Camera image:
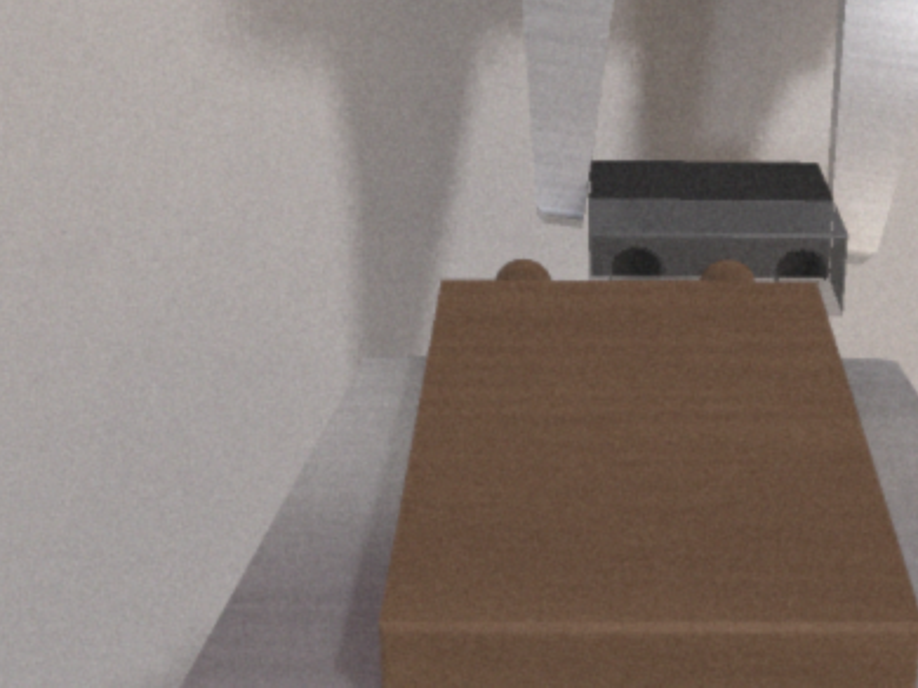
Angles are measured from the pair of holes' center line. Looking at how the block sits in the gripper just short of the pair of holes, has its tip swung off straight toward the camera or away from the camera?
Its tip has swung 3° toward the camera.
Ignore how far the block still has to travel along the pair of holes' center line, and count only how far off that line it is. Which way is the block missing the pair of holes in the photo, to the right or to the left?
It's missing it to the left.
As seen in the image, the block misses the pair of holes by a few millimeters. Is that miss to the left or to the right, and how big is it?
To the left, 10 mm
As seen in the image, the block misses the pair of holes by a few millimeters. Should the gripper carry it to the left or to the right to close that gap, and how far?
To the right, 10 mm
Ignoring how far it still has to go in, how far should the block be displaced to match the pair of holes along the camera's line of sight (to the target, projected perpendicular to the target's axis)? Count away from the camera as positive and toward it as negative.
+16 mm
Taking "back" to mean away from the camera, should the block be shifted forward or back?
back
